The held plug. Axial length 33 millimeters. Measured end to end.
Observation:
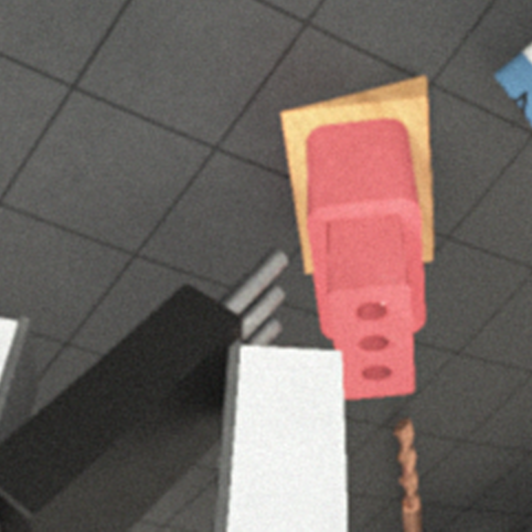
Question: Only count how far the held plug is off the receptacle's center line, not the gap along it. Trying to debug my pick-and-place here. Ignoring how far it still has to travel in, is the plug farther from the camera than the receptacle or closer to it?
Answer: Closer

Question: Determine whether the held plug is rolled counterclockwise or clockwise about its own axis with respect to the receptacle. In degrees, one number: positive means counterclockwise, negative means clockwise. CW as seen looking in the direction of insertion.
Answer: -11

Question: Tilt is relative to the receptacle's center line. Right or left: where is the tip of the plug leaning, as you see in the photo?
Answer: right

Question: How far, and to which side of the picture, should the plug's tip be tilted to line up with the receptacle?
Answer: 34° to the left

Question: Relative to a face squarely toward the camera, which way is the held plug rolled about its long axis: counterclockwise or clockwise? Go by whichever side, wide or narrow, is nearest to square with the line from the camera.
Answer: Counterclockwise
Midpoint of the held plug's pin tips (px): (275, 292)
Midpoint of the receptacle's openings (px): (373, 345)
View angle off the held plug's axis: 58°
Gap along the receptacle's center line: 1.0 mm
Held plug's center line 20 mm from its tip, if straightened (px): (268, 472)
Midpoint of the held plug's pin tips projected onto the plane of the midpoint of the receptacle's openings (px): (275, 284)
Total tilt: 34°
